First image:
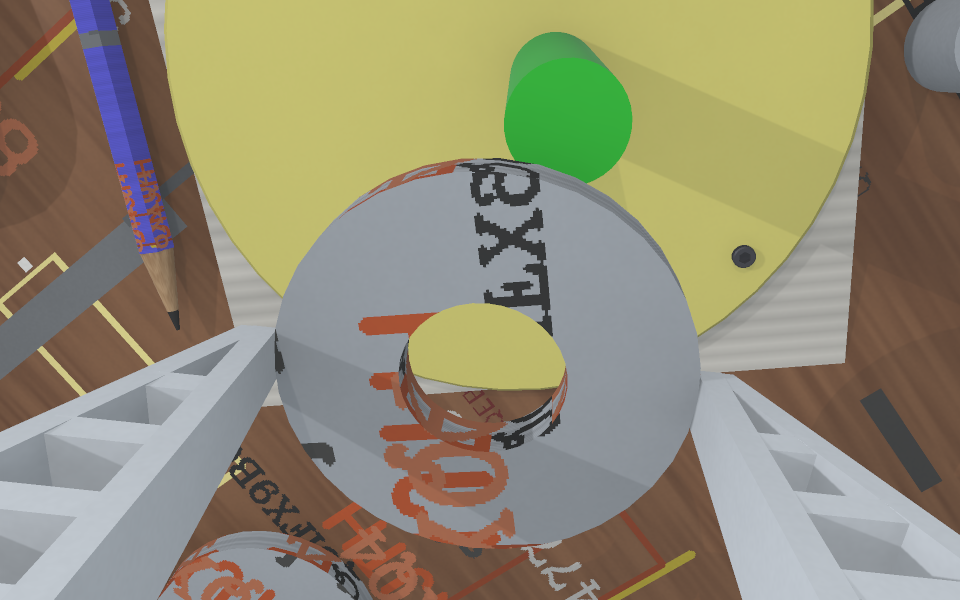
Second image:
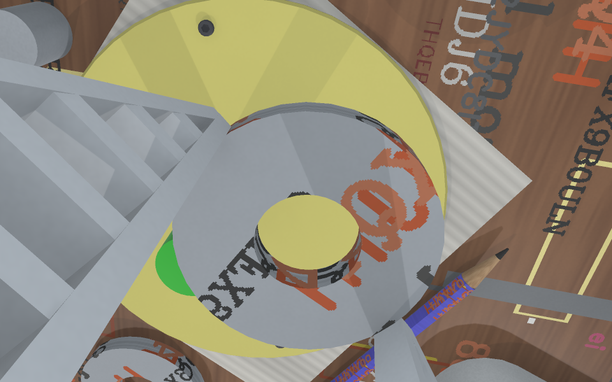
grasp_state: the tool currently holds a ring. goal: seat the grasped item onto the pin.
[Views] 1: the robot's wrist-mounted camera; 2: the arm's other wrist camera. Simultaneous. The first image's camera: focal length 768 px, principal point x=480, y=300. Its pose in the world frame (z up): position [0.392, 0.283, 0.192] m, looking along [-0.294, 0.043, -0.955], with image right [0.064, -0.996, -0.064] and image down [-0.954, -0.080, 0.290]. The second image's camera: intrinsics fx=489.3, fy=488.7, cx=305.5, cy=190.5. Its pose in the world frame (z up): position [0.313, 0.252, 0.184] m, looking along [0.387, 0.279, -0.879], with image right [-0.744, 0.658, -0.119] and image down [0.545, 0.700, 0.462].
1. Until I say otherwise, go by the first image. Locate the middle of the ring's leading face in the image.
x=486, y=354
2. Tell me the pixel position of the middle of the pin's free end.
x=567, y=124
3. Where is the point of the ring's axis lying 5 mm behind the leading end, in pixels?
x=483, y=373
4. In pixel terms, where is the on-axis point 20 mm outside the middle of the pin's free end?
x=578, y=160
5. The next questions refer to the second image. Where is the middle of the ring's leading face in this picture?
x=308, y=226
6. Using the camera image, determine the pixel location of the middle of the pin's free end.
x=188, y=267
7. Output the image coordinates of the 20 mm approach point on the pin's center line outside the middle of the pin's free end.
x=160, y=323
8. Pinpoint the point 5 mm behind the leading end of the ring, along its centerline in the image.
x=307, y=238
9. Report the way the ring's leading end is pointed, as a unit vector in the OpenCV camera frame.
[0.02, -0.41, 0.91]
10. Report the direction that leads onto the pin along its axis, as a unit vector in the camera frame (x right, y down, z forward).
[0.05, -0.39, 0.92]
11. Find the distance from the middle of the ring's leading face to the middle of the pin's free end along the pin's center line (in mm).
4.8 mm
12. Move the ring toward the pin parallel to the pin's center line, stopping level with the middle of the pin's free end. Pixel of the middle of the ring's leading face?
x=309, y=216
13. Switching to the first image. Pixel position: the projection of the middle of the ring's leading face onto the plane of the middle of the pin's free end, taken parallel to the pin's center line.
x=488, y=339
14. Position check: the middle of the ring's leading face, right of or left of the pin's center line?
left
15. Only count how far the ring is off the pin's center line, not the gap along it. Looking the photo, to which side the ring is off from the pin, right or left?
Left
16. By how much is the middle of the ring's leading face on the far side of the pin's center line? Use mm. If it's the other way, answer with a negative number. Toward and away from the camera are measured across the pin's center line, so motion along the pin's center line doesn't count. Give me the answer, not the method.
+29.1
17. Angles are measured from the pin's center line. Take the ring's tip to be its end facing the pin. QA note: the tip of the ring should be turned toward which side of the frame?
Left
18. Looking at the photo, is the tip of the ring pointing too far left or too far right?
It's pointing too far right.
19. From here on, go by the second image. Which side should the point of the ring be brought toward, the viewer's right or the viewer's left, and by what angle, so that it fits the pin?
The viewer's right, 2.1°
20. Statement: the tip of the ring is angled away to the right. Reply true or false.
false
